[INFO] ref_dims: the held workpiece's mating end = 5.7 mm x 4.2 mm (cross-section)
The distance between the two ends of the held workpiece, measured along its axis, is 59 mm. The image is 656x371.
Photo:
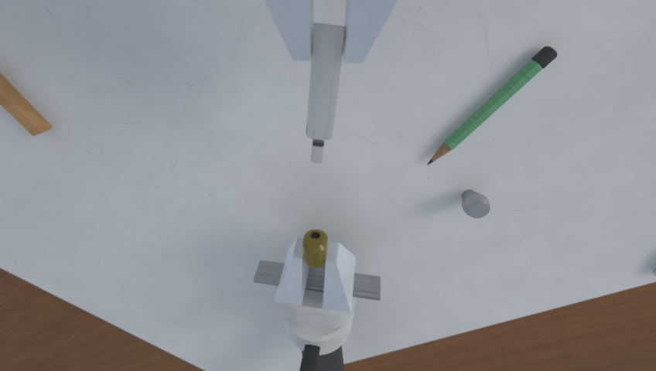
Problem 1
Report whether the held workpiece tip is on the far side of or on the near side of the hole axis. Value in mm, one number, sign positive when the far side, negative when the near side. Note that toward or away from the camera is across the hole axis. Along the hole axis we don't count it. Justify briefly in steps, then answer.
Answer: Leading end at x=316, y=161, hole at x=315, y=235
Gap along the axis ≈ 58.6 mm
Pushed straight in, it lands at x=318, y=230
Its miss has a component of 5.0 px to the far side
Scale that way ≈ 1.27 px/mm
Offset = 5.0 / 1.27 = 3.9 mm
Answer: 3.9
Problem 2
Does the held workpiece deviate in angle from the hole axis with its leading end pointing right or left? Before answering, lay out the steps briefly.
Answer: Leading end at x=316, y=161
50 mm back along its center line: x=327, y=50
If it were straight, that would be at x=313, y=57
The difference has a component of 15.2 px right
At about 2.56 px/mm, that's 15.2 / 2.56 = 5.9 mm
Its tail end leans asin(5.9 / 50) = 7° that way, so its leading end points left
Answer: left
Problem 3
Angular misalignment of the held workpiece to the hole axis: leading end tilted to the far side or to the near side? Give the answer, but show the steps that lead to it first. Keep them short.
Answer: If it were straight, the held workpiece would be seen about 50° from end-on
It's seen about 65° from end-on
Its tail end leans 65 - 50 = 15° to the far side, so its leading end points to the near side
Answer: near side
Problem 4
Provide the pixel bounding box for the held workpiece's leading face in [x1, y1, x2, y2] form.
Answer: [310, 159, 322, 163]
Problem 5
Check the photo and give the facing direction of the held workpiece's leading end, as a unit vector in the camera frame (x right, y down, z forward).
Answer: [-0.11, 0.86, 0.50]
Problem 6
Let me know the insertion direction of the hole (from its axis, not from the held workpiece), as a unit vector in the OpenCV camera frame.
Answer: [-0.01, 0.70, 0.72]
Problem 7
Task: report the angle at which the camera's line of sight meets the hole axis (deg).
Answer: 35
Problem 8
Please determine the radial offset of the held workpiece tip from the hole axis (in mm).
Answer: 4.5
